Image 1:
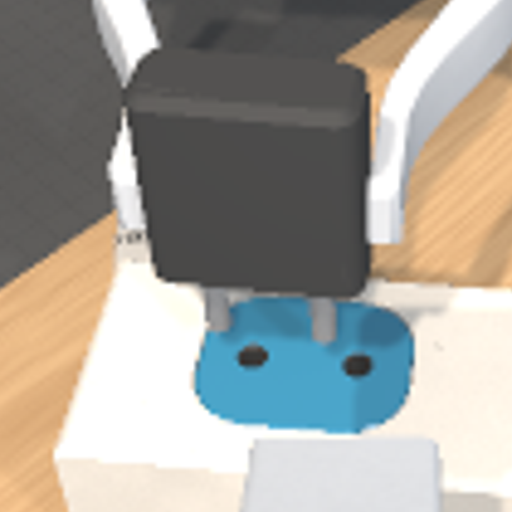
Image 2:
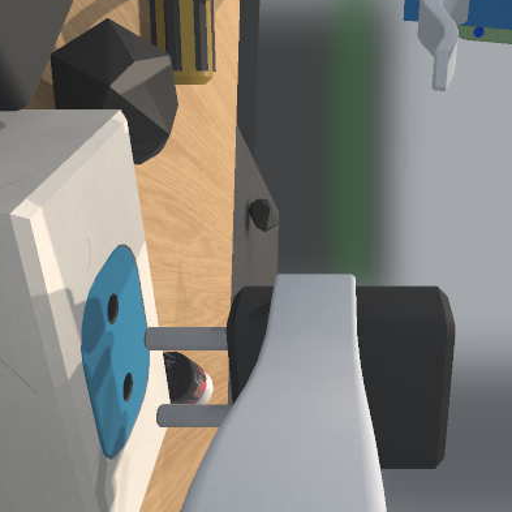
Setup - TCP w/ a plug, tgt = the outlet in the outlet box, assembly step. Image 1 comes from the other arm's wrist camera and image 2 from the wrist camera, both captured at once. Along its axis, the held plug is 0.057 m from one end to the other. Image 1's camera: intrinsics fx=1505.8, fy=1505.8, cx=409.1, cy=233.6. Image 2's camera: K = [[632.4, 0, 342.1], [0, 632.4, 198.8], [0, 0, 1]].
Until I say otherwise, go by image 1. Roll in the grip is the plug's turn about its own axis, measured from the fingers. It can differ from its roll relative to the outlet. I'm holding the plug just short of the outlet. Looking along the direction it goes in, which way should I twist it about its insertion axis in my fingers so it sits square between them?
Counterclockwise
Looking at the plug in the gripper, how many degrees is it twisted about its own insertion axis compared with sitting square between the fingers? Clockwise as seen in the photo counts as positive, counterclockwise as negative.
2.9°
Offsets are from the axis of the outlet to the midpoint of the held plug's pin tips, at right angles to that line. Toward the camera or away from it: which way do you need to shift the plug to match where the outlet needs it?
Toward
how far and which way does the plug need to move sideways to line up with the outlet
5.5 mm right
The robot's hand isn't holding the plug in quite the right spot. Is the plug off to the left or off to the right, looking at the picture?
It's off to the left.
